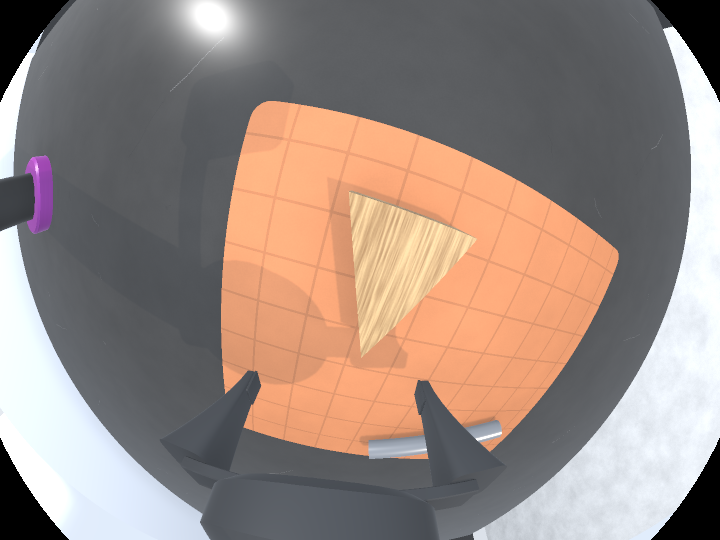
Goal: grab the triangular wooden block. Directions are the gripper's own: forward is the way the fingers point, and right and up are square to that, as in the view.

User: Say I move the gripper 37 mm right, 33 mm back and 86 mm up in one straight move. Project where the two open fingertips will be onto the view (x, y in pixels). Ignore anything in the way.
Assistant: (291, 255) and (557, 267)

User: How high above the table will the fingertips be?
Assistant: 53 mm

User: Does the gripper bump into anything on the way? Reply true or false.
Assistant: false

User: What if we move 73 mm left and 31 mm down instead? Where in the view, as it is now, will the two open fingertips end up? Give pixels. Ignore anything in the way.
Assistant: (183, 390) and (296, 414)
